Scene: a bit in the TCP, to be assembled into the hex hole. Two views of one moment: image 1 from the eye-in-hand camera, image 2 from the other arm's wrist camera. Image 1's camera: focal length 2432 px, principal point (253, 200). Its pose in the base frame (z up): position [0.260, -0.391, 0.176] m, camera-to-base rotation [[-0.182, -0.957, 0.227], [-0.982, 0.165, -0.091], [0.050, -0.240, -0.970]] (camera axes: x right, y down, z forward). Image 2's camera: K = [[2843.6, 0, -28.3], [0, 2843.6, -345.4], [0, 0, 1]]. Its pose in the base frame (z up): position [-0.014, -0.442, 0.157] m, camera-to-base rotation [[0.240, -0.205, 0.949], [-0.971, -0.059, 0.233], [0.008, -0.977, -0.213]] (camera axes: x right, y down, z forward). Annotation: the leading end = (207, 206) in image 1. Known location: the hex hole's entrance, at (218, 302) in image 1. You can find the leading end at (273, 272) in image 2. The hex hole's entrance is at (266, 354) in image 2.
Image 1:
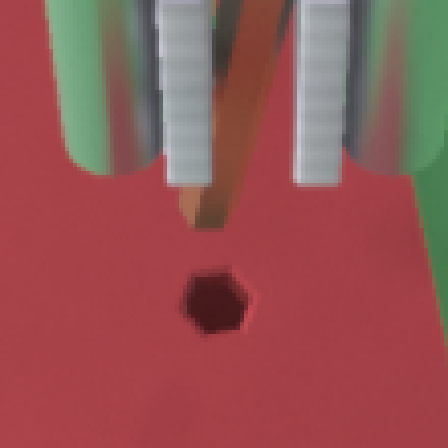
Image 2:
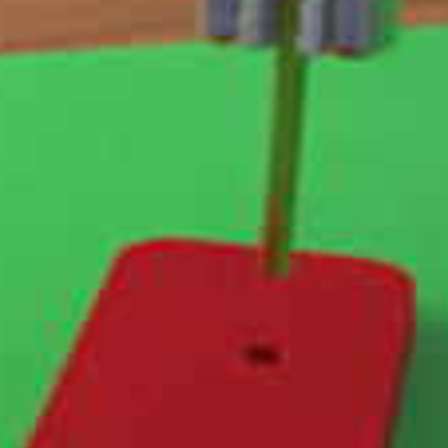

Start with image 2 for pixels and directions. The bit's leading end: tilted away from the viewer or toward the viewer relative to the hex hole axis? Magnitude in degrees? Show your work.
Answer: If it were straight, the bit would be seen about 66° from end-on
It's seen about 68° from end-on
Its top leans 68 - 66 = 2° away from the viewer, so its leading end points toward the viewer
Final answer: Toward, 2°

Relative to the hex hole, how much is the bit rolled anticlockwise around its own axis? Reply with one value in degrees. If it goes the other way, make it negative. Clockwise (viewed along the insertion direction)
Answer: -11

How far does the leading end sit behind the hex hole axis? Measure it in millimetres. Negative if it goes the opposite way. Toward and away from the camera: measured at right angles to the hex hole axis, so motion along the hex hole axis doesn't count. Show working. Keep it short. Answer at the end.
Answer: Leading end at (273, 272), hex hole at (266, 354)
Gap along the axis ≈ 8.0 mm
Pushed straight in, it lands at (271, 334)
Its miss has a component of 19.5 px away from the viewer
Scale that way ≈ 3.79 px/mm
Offset = 19.5 / 3.79 = 5.1 mm
Final answer: +5.1

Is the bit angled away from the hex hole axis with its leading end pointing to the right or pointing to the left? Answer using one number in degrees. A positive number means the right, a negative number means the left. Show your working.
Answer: Leading end at (273, 272)
30 mm back along its center line: (294, 29)
If it were straight, that would be at (281, 31)
The difference has a component of 12.4 px to the right
At about 8.67 px/mm, that's 12.4 / 8.67 = 1.4 mm
Its top leans asin(1.4 / 30) = 3° that way, so its leading end points to the left
Final answer: -3

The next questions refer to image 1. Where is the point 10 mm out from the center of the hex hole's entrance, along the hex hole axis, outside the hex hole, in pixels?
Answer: (223, 272)

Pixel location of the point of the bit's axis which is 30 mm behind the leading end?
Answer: (243, 57)

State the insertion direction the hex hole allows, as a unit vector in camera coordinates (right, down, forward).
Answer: [-0.05, 0.24, 0.97]

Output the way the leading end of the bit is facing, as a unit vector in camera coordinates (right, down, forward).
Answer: [-0.08, 0.28, 0.95]

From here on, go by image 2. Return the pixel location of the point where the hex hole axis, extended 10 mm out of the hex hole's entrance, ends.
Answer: (268, 274)

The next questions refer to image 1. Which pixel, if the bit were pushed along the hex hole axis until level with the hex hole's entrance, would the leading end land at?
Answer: (204, 232)

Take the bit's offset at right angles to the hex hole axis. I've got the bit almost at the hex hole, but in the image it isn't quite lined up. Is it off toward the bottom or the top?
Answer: top
